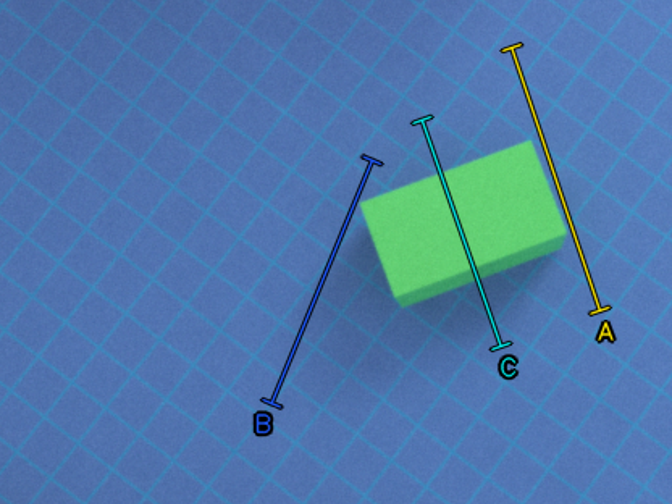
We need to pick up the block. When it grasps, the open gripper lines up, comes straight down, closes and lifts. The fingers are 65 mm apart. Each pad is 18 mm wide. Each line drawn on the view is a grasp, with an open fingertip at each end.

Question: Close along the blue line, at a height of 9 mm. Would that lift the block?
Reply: No.
